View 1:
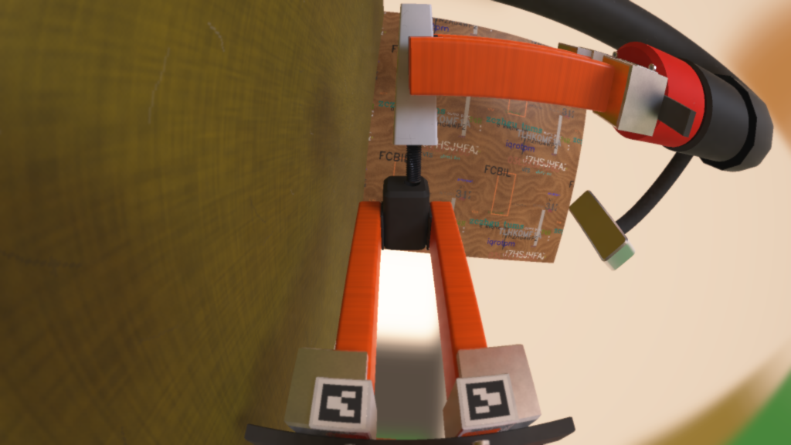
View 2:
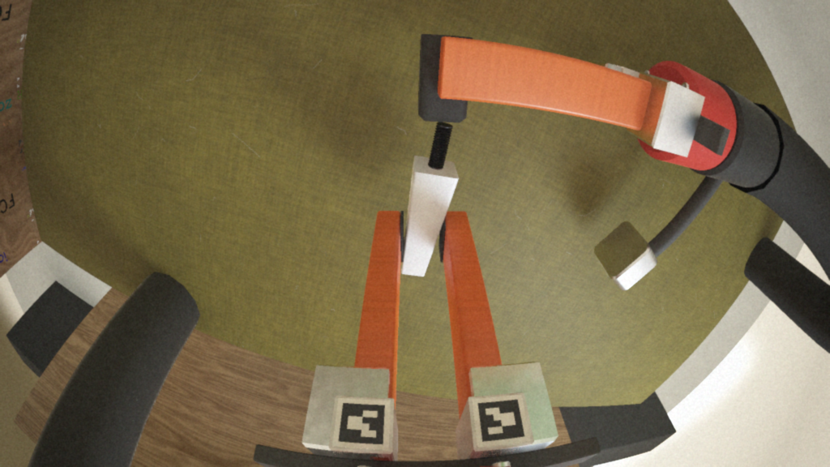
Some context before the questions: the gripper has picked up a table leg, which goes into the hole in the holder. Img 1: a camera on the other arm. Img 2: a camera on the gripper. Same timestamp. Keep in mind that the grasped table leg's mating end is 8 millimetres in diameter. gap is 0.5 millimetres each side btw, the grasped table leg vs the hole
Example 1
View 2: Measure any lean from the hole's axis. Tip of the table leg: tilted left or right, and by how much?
Right by 7.9°
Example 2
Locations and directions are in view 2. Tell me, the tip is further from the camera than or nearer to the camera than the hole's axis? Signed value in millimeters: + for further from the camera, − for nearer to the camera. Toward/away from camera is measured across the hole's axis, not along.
-0.1
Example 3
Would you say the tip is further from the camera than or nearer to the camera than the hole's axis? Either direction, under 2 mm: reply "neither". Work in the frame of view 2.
neither
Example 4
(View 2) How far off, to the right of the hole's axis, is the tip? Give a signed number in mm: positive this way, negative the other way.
2.9
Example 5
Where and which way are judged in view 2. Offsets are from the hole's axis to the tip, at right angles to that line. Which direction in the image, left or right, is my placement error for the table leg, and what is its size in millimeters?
Right, 2.9 mm
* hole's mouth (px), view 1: (412, 182)
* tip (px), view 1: (413, 180)
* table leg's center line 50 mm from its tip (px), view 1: (414, 83)
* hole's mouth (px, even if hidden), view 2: (439, 118)
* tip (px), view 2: (444, 124)
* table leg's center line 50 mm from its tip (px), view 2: (424, 214)
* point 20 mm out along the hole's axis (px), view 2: (436, 158)
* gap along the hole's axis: 2.7 mm
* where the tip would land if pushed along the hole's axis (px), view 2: (445, 118)
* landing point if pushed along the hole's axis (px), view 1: (413, 184)
